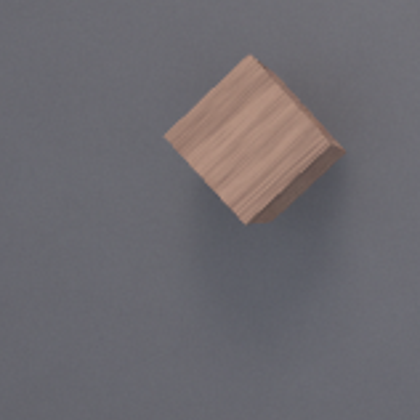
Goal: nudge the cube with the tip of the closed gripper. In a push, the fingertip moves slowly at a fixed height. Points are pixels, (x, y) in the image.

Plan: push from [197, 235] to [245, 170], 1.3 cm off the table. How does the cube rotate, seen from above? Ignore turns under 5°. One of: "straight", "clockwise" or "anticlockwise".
straight

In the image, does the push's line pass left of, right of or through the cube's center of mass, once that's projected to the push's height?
Through it

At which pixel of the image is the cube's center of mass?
[261, 144]

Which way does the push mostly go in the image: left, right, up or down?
up
